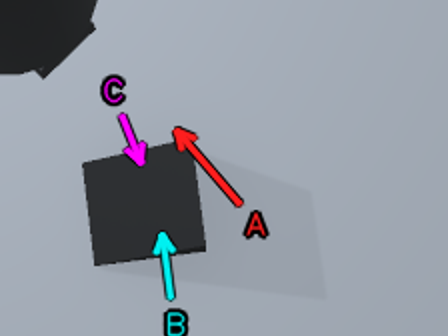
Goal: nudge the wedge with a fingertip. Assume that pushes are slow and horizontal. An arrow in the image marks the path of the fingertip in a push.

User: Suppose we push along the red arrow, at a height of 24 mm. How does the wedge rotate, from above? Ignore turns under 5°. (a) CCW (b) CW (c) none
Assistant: a
